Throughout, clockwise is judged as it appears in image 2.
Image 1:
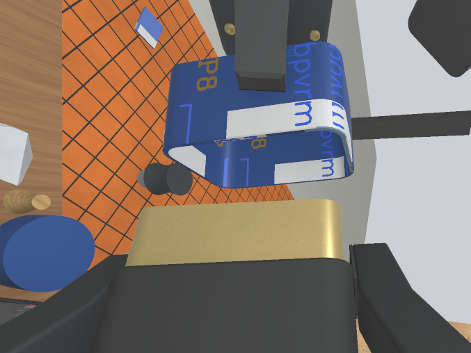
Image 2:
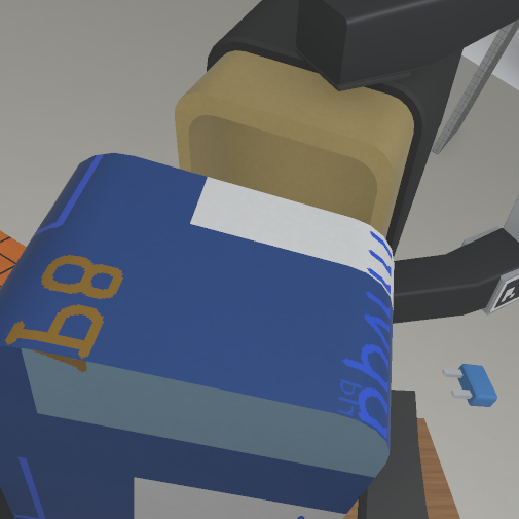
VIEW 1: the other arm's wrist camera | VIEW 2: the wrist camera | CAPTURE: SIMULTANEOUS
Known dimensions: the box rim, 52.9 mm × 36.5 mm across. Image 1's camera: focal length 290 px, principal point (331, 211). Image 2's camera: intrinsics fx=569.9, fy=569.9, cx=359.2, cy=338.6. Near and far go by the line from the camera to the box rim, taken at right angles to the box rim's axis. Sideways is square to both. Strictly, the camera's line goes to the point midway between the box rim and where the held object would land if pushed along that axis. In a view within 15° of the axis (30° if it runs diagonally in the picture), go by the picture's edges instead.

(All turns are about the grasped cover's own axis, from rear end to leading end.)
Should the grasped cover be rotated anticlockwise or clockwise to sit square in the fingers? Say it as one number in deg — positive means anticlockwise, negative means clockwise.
17
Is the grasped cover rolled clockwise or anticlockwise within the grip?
clockwise
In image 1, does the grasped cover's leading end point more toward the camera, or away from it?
toward
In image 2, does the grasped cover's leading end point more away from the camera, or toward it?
away
